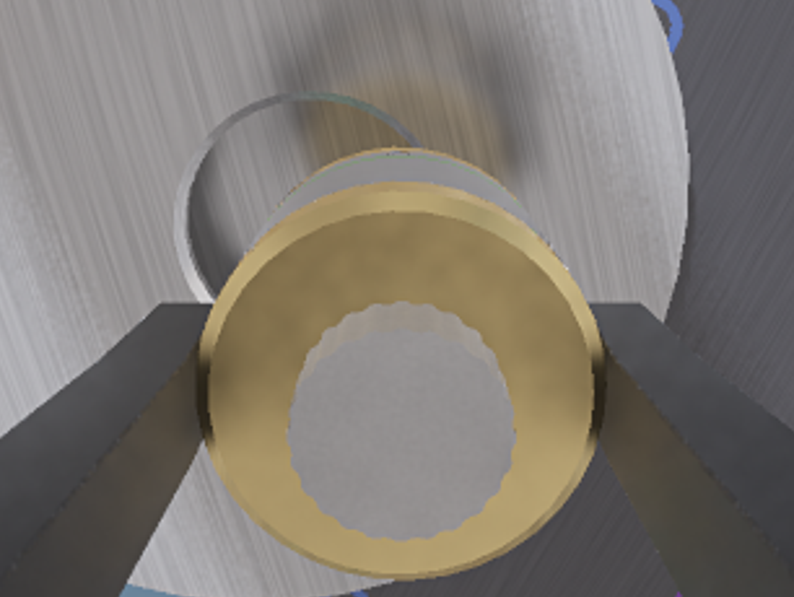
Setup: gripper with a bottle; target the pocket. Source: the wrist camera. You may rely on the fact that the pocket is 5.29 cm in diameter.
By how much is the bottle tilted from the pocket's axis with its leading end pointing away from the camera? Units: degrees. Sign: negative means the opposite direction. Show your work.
Leading end at (400, 298)
50 mm back along its center line: (401, 397)
If it were straight, that would be at (400, 431)
The difference has a component of 32.5 px toward the camera
At about 7.3 px/mm, that's 32.5 / 7.3 = 4.5 mm
Its tail end leans asin(4.5 / 50) = 5° that way, so its leading end points away from the camera
Answer: 5
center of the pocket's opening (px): (311, 230)
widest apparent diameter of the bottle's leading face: 280 px
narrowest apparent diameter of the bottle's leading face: 271 px
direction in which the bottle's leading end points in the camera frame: [0.00, -0.21, 0.98]
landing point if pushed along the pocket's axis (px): (399, 233)
